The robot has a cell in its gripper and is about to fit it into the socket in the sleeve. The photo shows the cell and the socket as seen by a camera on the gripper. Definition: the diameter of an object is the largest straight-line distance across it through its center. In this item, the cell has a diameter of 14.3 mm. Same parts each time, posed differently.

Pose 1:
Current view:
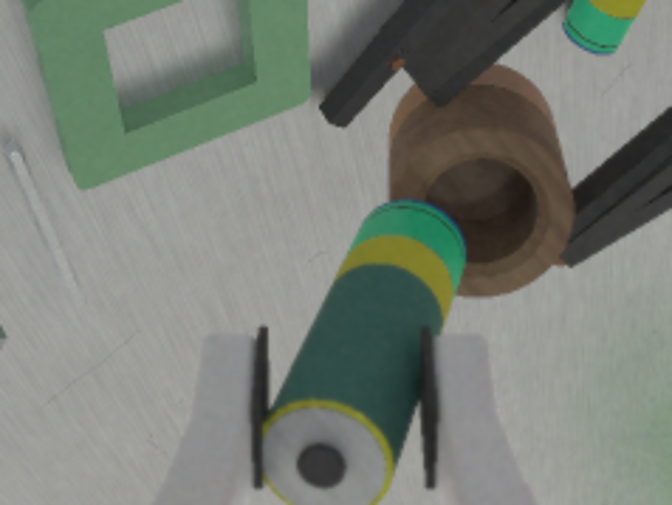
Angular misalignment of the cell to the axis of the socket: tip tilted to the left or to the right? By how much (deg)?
11° right
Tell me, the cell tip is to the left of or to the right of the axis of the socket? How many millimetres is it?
9.2 mm left
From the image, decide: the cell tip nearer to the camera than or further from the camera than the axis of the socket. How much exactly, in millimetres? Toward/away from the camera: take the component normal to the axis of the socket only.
2.0 mm further
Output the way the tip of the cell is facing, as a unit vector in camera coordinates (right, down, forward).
[0.21, -0.50, 0.84]

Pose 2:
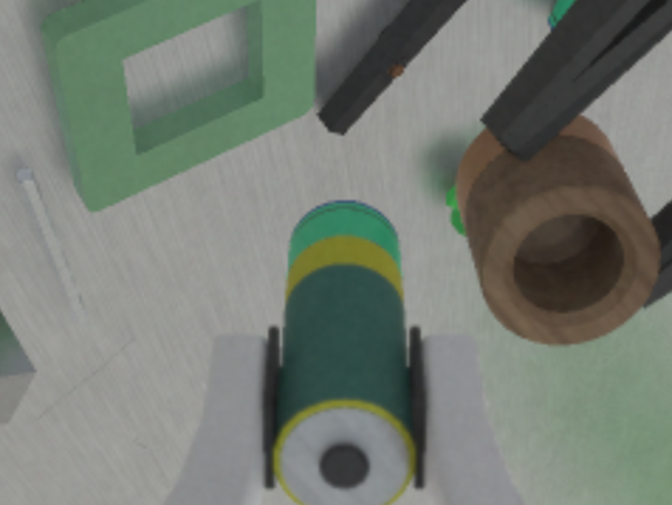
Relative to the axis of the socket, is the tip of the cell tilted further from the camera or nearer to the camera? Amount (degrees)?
4° further
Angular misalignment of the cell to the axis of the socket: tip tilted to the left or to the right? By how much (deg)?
3° right
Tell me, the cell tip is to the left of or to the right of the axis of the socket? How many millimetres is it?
27.7 mm left
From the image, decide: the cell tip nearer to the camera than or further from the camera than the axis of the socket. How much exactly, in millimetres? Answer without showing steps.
12.5 mm nearer
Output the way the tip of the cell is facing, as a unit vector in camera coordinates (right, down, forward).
[0.00, -0.50, 0.87]

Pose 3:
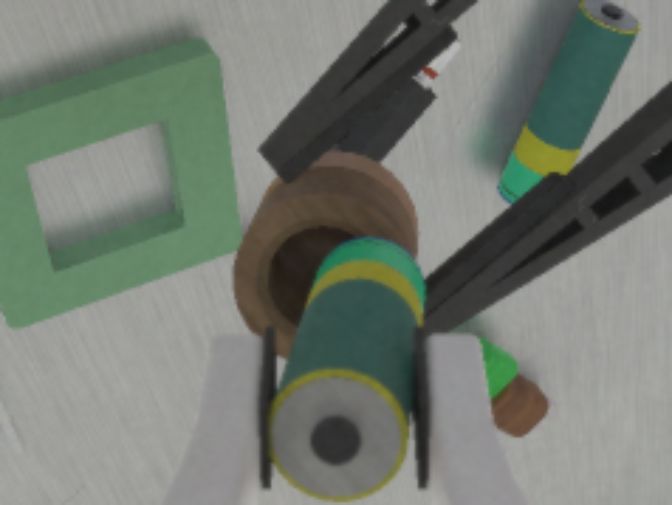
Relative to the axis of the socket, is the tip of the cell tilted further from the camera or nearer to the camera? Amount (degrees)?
0°
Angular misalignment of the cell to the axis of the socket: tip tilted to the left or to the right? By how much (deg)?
1° right
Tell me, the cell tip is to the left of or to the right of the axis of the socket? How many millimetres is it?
6.2 mm right
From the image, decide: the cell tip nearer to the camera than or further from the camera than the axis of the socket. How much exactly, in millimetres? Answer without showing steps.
1.3 mm nearer
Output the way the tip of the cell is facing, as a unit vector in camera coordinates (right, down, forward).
[0.08, -0.35, 0.93]

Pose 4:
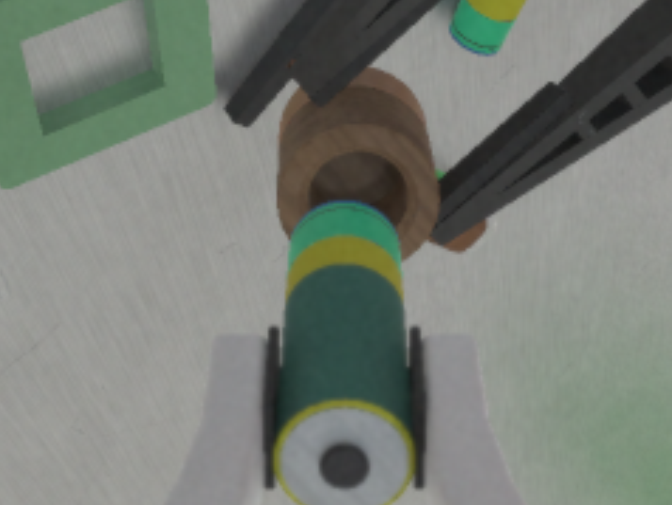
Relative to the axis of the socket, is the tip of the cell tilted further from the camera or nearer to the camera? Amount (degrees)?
0°
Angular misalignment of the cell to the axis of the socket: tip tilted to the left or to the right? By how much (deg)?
1° right
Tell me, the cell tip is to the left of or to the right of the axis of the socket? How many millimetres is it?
2.4 mm left
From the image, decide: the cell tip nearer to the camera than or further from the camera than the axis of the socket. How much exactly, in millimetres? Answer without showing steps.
6.3 mm nearer
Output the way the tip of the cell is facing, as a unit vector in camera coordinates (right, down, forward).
[0.00, -0.50, 0.87]

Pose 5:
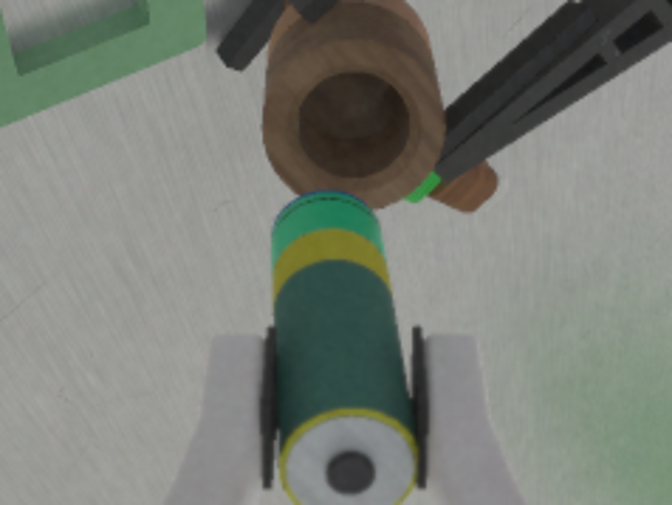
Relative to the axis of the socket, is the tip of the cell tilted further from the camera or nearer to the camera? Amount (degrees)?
2° nearer
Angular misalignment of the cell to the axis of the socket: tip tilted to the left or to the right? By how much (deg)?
2° left
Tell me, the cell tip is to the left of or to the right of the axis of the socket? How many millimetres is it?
4.1 mm left
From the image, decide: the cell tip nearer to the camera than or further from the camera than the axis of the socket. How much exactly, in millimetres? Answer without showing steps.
10.3 mm further
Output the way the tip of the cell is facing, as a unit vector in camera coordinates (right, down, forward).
[-0.06, -0.54, 0.84]

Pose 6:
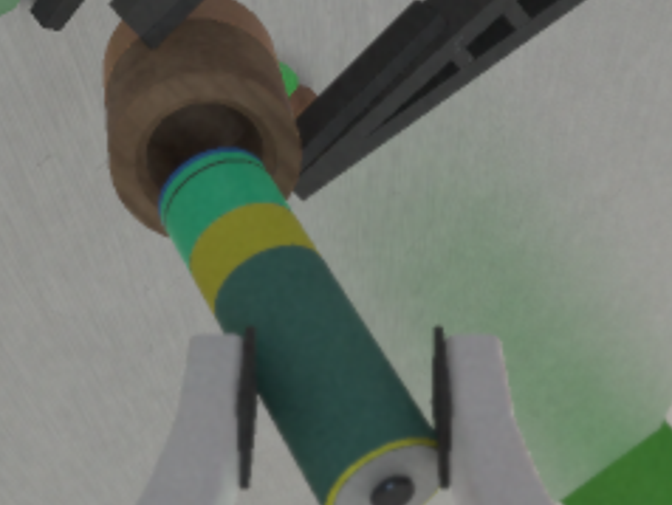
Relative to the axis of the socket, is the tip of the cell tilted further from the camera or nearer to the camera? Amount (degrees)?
14° nearer
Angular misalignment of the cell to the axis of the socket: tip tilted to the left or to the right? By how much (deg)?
15° left
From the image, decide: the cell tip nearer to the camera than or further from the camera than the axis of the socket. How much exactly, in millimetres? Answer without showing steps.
1.9 mm further
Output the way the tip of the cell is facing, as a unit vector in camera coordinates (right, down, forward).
[-0.42, -0.69, 0.59]
